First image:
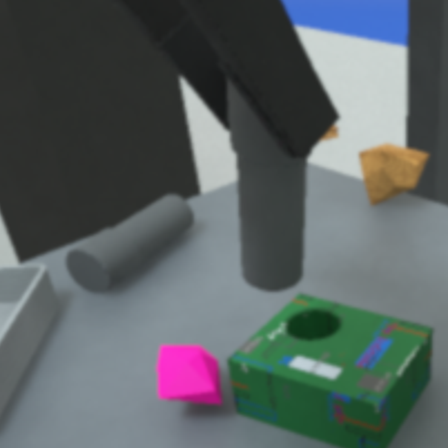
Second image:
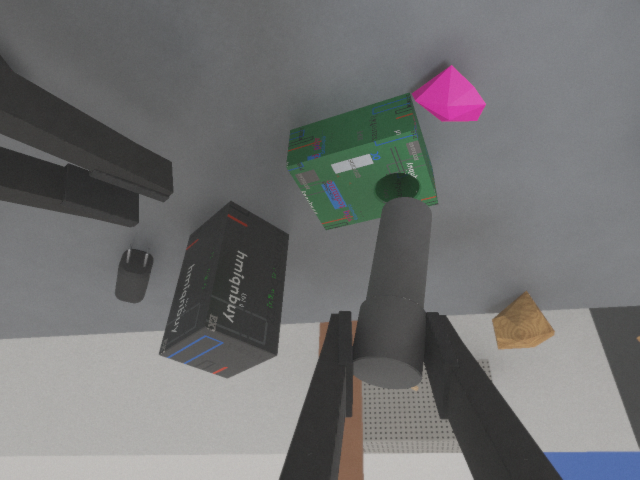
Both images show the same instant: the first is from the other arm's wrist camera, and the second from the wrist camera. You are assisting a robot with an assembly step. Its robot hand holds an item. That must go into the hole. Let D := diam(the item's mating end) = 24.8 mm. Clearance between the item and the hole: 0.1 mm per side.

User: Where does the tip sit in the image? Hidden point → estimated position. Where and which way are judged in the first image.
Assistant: [272, 275]

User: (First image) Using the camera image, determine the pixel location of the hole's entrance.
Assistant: [313, 323]

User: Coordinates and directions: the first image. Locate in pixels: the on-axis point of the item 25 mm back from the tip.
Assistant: [272, 225]

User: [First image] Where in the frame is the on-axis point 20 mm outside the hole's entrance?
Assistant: [309, 286]

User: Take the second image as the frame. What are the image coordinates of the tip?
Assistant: [407, 211]

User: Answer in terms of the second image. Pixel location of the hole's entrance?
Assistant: [397, 189]

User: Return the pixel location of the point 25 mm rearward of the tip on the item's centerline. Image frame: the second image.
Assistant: [401, 251]

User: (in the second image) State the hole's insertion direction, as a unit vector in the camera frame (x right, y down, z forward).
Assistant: [0.04, -0.79, 0.62]

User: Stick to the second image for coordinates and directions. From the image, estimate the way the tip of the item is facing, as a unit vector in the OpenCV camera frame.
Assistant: [0.21, -0.77, 0.60]

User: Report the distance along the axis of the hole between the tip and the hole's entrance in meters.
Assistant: 0.032 m

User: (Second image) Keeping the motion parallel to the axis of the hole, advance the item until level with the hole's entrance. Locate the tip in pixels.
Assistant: [402, 167]

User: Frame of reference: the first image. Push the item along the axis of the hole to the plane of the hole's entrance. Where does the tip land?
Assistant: [280, 338]

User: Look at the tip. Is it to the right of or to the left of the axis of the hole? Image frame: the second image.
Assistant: Right

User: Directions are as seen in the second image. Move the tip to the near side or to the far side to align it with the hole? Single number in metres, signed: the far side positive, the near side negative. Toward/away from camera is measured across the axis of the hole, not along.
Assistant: 0.017

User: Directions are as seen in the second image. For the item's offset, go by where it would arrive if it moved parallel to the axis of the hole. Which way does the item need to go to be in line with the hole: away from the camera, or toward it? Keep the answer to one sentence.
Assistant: It needs to go away from the camera.

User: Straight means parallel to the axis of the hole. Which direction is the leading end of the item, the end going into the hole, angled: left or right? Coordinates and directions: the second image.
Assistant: right
